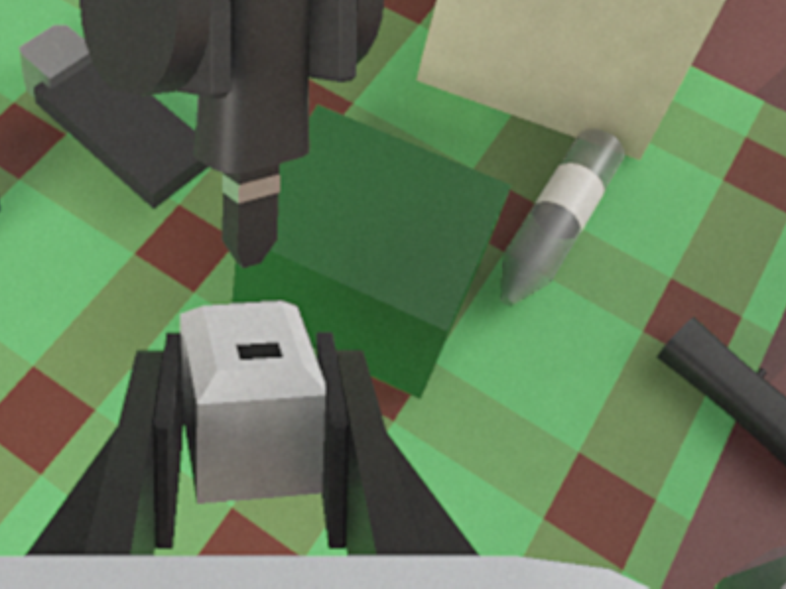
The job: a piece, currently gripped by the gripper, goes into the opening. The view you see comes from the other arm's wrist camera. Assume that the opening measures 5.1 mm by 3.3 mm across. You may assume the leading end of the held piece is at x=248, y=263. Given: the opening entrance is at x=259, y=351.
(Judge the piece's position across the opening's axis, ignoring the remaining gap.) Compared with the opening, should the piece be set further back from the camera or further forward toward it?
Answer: Further back

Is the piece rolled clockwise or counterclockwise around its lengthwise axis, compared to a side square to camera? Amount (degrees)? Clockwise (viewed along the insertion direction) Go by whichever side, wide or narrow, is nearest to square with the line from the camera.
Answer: 34 deg counterclockwise

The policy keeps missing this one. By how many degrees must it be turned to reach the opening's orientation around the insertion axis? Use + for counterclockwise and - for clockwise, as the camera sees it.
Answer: -25°

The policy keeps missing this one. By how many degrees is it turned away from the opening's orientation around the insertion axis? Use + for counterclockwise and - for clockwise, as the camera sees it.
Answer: 25°

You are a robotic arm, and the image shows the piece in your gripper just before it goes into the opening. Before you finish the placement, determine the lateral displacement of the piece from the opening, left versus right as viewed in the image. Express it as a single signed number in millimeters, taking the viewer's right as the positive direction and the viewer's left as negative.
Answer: -1.4 mm

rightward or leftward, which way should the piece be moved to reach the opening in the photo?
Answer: rightward

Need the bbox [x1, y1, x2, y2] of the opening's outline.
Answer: [235, 341, 284, 360]

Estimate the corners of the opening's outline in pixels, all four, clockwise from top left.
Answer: x=235, y=344, x=278, y=341, x=284, y=357, x=239, y=360

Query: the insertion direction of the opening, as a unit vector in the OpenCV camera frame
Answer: [-0.02, 0.93, 0.37]

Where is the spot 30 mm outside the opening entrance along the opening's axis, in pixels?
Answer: x=267, y=104

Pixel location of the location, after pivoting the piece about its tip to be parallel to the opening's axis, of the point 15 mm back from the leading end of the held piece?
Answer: x=253, y=116

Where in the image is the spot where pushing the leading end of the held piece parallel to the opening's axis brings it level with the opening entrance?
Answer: x=243, y=439
